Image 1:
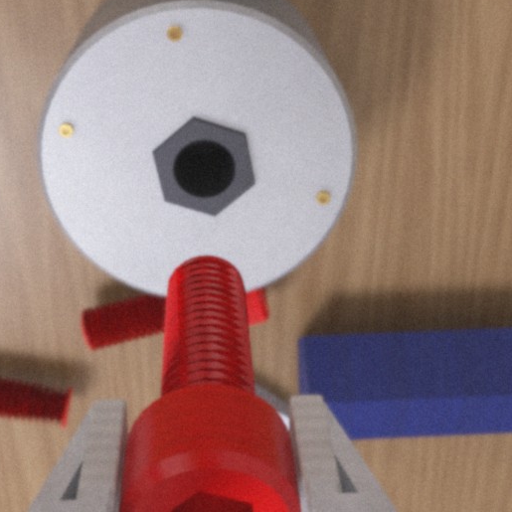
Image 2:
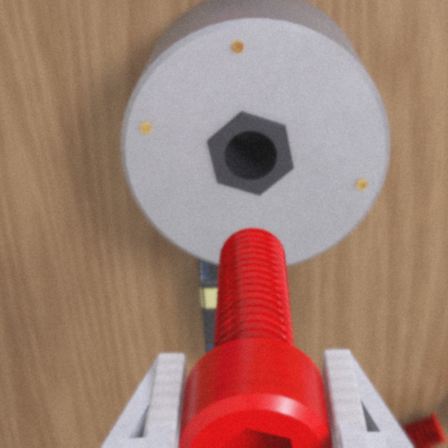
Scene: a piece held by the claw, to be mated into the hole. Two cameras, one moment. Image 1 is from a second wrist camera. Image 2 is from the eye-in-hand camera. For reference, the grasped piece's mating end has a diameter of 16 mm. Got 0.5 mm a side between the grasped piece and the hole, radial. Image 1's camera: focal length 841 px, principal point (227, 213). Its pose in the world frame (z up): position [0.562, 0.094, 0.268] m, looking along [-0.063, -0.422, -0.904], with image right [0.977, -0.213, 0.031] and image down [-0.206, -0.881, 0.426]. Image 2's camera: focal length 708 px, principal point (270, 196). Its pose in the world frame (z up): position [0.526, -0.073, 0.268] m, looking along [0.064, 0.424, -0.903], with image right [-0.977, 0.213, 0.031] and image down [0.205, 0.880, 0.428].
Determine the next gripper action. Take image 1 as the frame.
It's lined up and straight, so guide it straight in.
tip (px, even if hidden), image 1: (206, 287)
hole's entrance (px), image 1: (204, 169)
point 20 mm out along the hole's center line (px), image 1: (204, 199)
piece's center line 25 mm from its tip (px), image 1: (207, 359)
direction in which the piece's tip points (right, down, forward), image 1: [-0.03, -0.42, 0.91]
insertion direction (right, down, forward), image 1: [-0.03, -0.43, 0.90]
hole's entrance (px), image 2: (250, 155)
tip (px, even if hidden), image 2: (252, 255)
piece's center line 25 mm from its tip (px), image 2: (253, 316)
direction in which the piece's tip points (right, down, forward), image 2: [-0.03, -0.43, 0.90]
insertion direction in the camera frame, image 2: [-0.03, -0.43, 0.90]
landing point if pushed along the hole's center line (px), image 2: (250, 155)
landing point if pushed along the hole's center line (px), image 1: (204, 169)
